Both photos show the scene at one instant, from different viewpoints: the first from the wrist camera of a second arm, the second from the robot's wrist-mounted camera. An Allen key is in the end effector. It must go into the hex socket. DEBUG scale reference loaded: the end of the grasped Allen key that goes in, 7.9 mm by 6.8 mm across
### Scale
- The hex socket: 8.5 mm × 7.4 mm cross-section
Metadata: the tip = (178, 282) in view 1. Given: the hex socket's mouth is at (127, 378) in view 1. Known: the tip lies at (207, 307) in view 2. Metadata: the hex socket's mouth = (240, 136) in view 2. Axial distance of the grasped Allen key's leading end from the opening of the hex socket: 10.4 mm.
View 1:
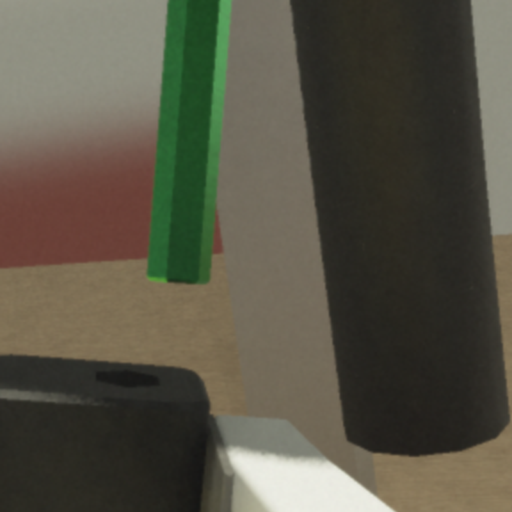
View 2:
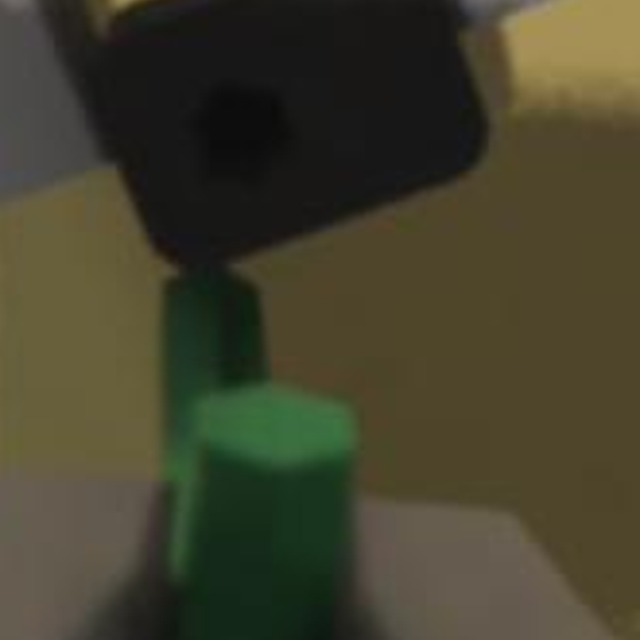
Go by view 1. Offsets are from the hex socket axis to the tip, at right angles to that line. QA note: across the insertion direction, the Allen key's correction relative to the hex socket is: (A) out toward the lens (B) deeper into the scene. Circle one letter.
A
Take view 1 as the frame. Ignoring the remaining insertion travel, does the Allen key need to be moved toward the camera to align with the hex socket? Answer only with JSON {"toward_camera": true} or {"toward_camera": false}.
{"toward_camera": true}
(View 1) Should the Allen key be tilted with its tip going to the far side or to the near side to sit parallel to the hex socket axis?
Far side
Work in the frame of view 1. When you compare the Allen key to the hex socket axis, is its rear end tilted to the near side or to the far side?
Far side
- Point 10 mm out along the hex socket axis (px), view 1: (134, 293)
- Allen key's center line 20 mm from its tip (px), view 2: (215, 440)
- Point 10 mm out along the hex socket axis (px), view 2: (238, 170)
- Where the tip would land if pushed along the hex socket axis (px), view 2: (212, 265)
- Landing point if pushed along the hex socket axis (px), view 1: (170, 365)
